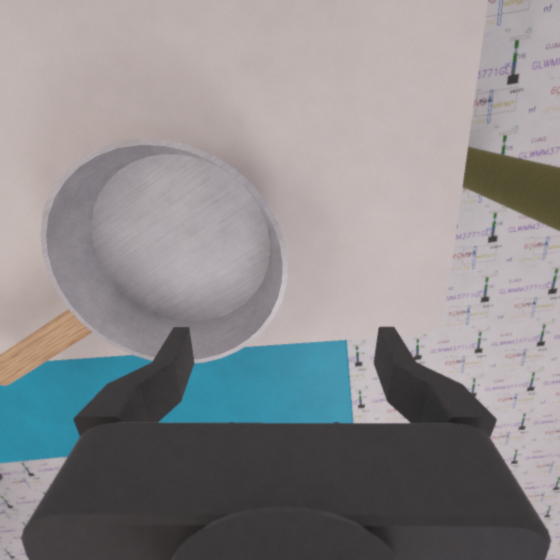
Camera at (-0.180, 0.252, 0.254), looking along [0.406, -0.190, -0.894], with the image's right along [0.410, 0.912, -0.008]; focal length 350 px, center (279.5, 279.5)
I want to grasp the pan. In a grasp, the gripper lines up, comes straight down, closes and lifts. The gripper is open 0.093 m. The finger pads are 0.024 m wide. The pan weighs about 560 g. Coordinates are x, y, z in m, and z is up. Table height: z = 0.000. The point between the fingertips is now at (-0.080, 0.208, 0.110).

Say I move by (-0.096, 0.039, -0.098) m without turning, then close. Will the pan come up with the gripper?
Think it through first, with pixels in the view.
Open fingertips: (204, 114) and (353, 113)
Their height above the table: 0.012 m
Way in: clear.
Between the pads: nothing. They close 0.006 m to the side of it.
Answer: No
